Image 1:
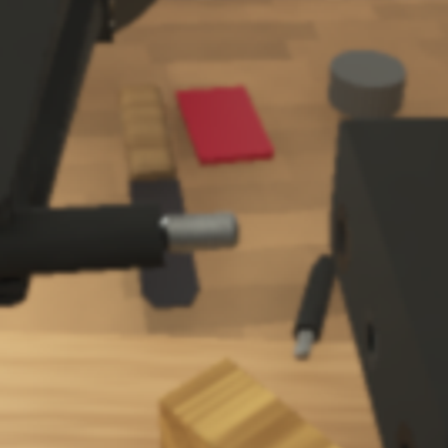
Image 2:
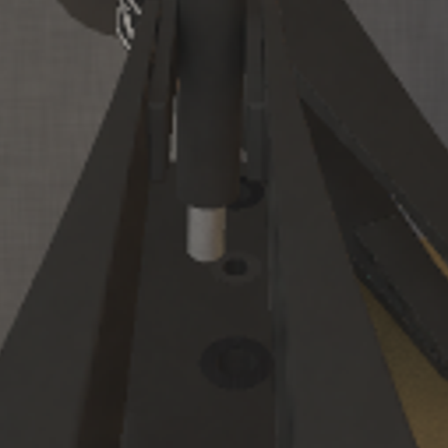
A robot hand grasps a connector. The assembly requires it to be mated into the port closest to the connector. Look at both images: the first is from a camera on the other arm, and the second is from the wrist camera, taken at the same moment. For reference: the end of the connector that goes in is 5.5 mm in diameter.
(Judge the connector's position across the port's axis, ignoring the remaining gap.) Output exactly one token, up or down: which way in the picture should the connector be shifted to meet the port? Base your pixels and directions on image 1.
down
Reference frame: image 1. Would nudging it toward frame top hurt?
Yes
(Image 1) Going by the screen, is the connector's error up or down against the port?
The error is up on the screen.
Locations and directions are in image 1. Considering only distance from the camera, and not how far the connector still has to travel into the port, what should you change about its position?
Move it farther from the camera
